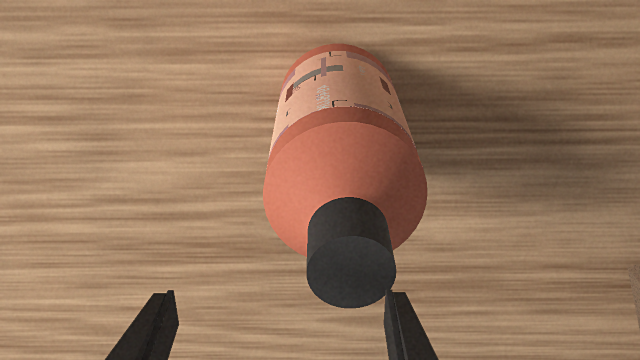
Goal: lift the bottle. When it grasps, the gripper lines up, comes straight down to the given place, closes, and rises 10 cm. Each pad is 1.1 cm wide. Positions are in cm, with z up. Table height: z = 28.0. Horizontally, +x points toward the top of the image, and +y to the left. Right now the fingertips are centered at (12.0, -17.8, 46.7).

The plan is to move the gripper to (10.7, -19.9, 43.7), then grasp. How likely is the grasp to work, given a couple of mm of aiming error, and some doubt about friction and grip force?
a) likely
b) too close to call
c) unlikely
b

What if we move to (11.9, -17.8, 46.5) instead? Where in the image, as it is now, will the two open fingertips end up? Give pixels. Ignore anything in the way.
(179, 300) and (383, 299)

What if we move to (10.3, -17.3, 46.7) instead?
(164, 355) and (360, 354)
